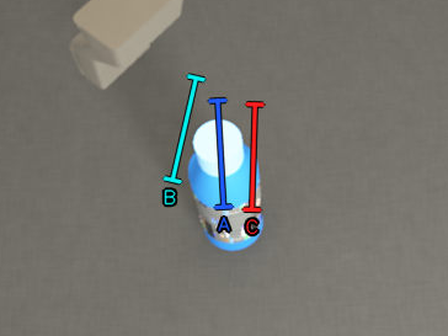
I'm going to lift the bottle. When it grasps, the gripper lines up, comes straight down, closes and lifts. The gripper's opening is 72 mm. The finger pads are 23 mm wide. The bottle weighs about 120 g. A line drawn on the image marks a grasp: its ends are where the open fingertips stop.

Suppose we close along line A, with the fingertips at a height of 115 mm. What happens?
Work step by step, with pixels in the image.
Open fingertips: [217, 100] and [223, 207]
Way in: clear.
The fingers overlap it by 14 mm from their tips.
Width at the pads: 27 mm
Once gripped, the pads press on it head-on.
Weight: about 120 g
Center of mass: [227, 191], 1 mm horizontally from the middle of where it's gripped
The pads can hold that.
Answer: It's held firmly, and lifts cleanly.
